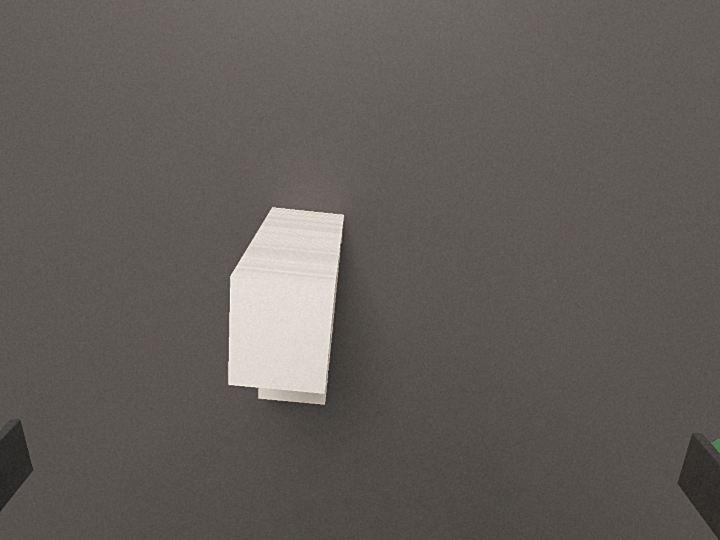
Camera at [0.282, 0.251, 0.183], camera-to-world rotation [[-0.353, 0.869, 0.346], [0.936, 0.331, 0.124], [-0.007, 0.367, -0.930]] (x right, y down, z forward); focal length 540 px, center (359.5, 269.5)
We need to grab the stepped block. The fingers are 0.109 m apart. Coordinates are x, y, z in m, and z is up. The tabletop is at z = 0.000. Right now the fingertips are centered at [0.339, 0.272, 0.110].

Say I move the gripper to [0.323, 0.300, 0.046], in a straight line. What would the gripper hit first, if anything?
The stepped block

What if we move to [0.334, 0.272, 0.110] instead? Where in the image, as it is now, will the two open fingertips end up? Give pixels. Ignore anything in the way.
[33, 417] and [702, 431]
